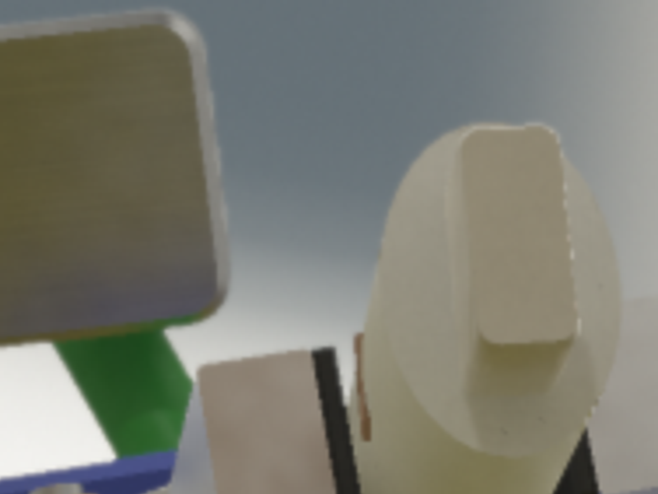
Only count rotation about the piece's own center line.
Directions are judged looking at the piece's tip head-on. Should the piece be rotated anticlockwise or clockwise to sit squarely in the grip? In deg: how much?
5° anticlockwise
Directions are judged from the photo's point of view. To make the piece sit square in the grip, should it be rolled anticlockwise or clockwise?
Anticlockwise
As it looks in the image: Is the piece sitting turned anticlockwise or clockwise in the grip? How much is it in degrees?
5° clockwise
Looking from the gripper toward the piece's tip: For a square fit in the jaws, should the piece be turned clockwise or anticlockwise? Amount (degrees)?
5° clockwise
